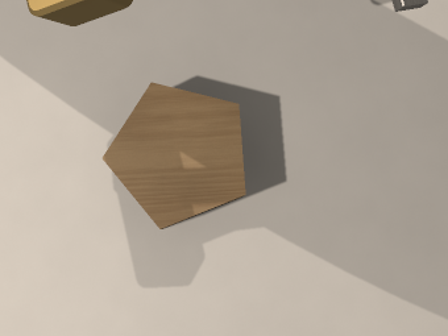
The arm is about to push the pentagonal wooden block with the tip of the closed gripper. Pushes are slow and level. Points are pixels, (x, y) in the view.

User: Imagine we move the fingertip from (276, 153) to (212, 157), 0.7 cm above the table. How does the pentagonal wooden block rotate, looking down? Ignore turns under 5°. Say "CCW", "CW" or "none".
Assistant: none
